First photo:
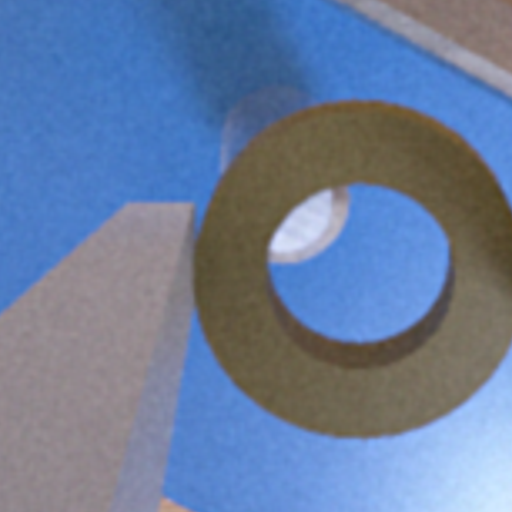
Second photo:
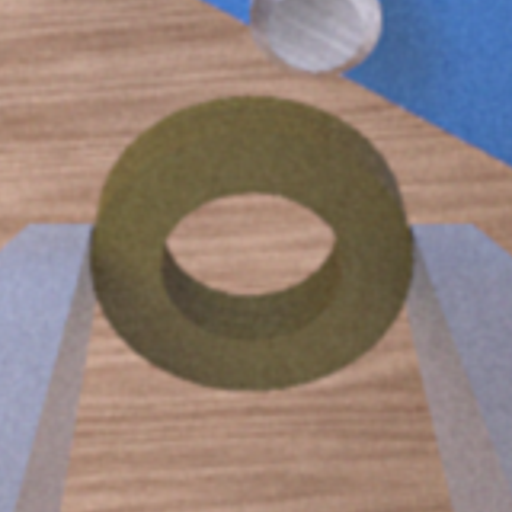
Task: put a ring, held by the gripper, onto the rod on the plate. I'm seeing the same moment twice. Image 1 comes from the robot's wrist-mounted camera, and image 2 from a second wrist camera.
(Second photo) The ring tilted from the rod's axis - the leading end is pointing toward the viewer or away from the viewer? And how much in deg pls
toward, 0.2°
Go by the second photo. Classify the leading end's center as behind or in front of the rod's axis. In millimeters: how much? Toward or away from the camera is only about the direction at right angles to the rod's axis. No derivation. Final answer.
behind, 4.0 mm
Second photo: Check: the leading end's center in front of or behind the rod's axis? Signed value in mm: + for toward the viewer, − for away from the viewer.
-4.0
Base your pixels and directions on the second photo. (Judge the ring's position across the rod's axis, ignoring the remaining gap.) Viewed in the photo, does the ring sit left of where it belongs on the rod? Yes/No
Yes
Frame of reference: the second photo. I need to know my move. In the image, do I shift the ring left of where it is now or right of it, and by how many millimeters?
Right of it, 5.4 mm
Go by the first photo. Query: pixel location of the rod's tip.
(284, 204)
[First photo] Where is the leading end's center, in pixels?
(358, 254)
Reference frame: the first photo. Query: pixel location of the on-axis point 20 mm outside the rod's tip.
(290, 265)
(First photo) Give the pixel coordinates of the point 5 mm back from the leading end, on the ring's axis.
(359, 274)
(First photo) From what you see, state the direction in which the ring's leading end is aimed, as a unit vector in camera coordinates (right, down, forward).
[0.00, -0.07, 1.00]
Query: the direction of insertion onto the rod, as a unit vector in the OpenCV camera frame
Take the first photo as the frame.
[-0.06, -0.07, 1.00]
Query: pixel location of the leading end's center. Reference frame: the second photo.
(250, 225)
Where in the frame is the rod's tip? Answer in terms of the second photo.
(314, 29)
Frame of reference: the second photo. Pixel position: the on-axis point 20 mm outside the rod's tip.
(314, 130)
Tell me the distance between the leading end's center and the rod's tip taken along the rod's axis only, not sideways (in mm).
29.4 mm
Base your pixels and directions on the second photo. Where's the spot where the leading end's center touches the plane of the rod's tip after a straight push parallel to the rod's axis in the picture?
(263, 60)
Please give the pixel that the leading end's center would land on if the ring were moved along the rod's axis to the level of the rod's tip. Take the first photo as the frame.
(335, 167)
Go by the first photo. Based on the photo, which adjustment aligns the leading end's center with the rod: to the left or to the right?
left
